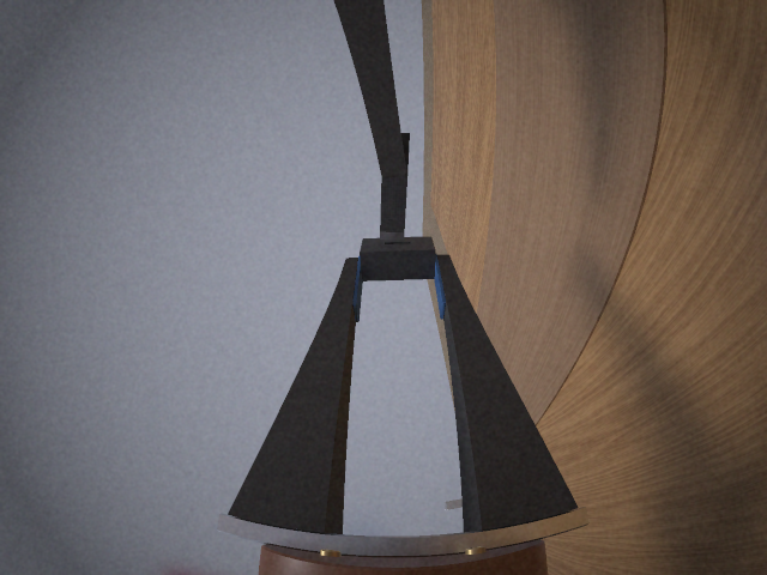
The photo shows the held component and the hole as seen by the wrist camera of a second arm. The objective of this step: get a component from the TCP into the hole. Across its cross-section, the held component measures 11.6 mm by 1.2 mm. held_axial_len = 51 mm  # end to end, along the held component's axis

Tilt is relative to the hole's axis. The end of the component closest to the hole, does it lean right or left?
It leans left.
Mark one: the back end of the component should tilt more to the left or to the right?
left
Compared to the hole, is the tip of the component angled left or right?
Left.
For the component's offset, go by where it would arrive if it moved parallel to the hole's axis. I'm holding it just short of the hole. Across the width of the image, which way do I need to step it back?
To the right.
